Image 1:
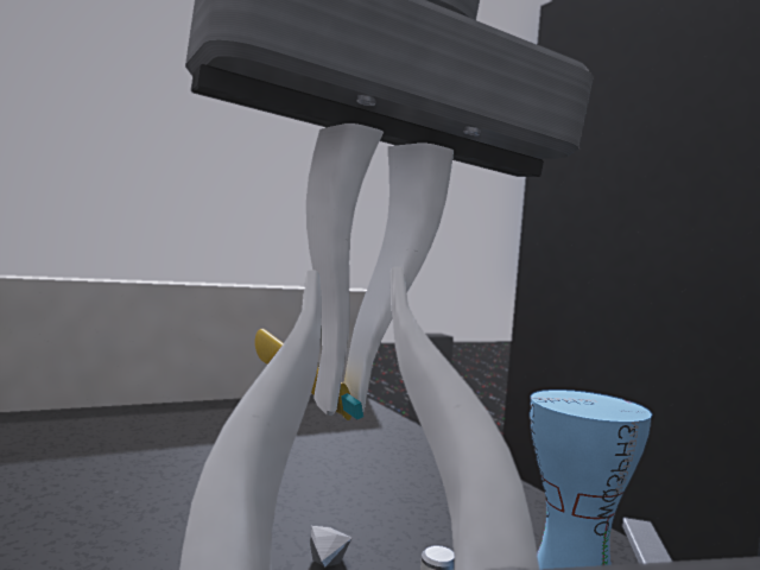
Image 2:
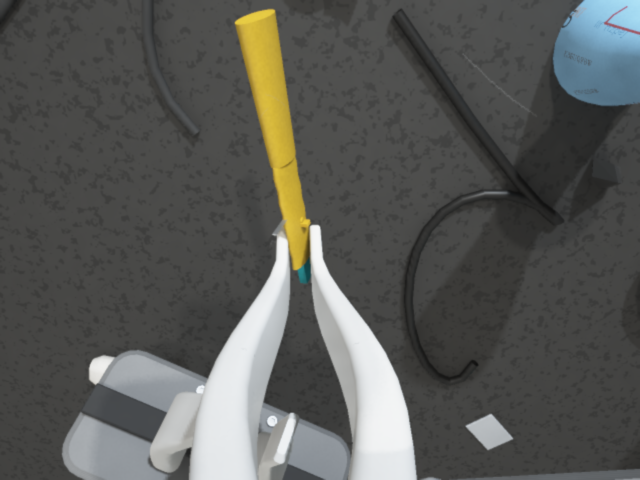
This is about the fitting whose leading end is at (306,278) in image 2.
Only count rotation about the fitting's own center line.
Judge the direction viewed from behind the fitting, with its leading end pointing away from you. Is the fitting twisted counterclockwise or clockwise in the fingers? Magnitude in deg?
22° clockwise
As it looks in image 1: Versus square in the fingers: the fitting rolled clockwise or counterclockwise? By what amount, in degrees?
22° counterclockwise
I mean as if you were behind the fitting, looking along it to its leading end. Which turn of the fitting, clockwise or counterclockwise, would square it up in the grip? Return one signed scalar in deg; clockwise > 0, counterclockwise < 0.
-22
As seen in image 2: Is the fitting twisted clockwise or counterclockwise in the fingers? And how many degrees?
22° clockwise
